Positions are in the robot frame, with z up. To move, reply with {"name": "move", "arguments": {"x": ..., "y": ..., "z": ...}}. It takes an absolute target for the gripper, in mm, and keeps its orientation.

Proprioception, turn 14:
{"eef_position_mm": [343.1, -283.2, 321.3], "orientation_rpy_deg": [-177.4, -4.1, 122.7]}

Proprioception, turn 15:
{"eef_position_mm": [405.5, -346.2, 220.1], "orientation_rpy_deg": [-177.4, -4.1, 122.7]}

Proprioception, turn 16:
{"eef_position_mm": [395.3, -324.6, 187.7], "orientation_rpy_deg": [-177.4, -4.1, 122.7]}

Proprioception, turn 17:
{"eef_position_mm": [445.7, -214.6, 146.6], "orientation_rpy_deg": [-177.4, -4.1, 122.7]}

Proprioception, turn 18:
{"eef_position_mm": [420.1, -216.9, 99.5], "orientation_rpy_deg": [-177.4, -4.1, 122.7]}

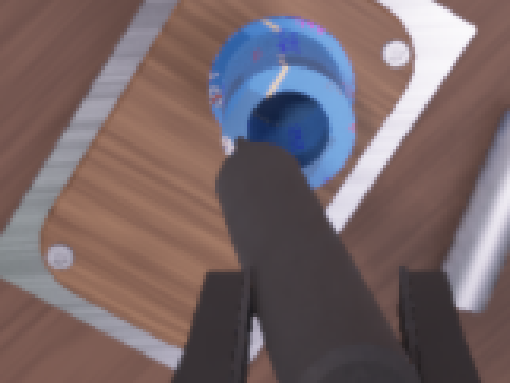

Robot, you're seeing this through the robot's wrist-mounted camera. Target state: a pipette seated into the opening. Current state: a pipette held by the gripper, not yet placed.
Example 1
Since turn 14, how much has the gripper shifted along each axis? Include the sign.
[77.0, 66.3, -221.8]
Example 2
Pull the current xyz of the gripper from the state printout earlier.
[420.1, -216.9, 99.5]
